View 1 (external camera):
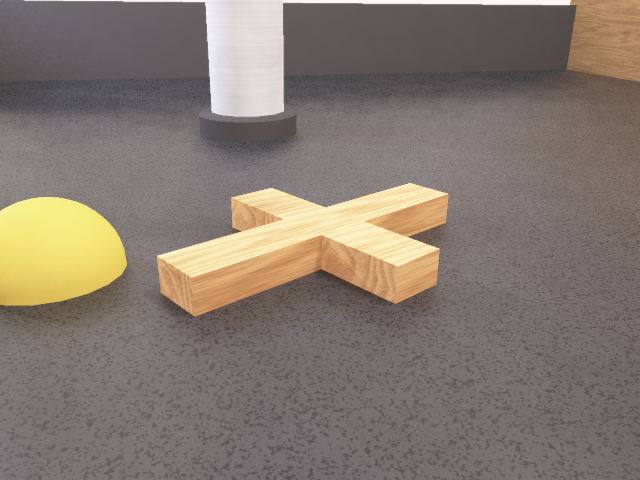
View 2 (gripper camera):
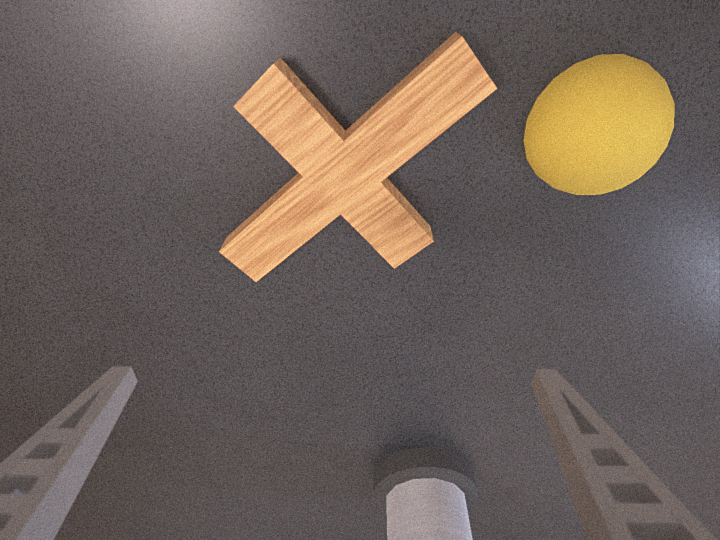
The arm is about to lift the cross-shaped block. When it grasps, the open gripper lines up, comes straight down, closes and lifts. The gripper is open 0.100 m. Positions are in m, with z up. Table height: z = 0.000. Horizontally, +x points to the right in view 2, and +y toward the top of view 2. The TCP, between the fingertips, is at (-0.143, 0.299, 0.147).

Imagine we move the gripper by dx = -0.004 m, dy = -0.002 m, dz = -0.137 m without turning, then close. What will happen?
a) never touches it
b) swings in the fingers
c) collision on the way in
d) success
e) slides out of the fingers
d

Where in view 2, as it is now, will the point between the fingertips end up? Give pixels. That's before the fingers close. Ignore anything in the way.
(344, 176)

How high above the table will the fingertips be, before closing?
0.010 m
